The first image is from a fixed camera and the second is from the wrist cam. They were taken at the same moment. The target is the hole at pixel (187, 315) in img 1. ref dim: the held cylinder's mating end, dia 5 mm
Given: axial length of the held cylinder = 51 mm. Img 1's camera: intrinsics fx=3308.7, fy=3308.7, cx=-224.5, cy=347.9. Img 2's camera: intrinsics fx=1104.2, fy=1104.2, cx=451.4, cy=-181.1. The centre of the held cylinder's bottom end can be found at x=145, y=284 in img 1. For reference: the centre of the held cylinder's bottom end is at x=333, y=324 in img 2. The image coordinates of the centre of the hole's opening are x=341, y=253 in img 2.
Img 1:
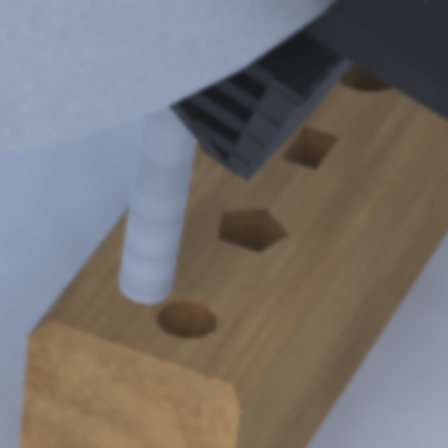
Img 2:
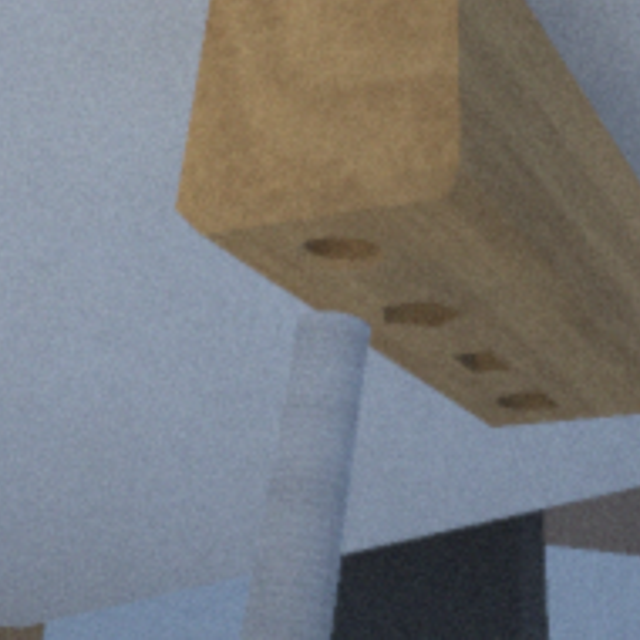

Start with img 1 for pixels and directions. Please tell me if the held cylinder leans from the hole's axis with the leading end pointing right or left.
left
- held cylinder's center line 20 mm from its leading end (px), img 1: x=170, y=125
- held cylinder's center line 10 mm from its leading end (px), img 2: x=306, y=497
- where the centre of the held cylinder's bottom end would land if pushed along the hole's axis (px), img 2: x=340, y=223
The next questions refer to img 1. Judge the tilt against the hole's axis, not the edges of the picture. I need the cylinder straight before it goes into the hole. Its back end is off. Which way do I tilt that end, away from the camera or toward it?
Away from the camera.
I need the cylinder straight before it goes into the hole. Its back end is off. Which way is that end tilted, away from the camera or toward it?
Toward the camera.
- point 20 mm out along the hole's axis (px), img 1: x=207, y=148
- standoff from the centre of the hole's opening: 7 mm
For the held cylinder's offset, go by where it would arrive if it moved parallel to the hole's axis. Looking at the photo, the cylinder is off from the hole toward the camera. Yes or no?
Yes
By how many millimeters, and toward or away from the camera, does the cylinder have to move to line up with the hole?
4 mm away from the camera.
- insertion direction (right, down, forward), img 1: [-0.01, 0.76, 0.65]
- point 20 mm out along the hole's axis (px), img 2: x=320, y=577
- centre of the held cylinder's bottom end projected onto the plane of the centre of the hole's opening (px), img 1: x=139, y=339
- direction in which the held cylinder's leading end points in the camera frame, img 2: [0.09, -0.72, 0.68]
